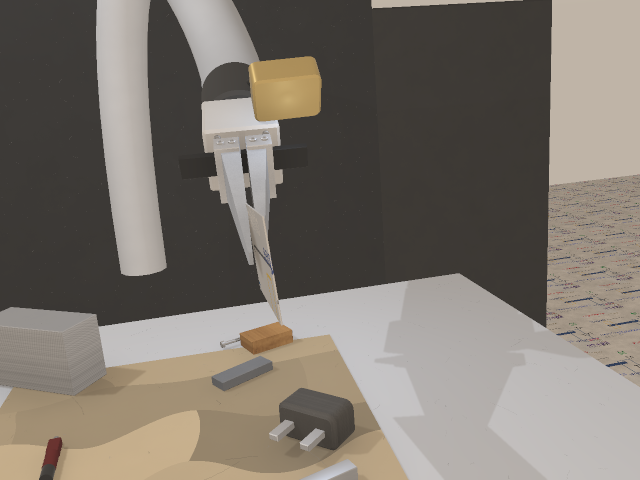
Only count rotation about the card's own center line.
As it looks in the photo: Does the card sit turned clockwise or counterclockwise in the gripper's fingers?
counterclockwise
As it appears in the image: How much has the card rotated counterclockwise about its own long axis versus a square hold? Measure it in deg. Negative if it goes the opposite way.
3
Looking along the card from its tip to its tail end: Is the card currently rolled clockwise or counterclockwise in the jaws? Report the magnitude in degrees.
counterclockwise, 3°
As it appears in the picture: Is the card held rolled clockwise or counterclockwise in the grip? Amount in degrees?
counterclockwise, 3°
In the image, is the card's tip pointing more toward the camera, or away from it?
toward
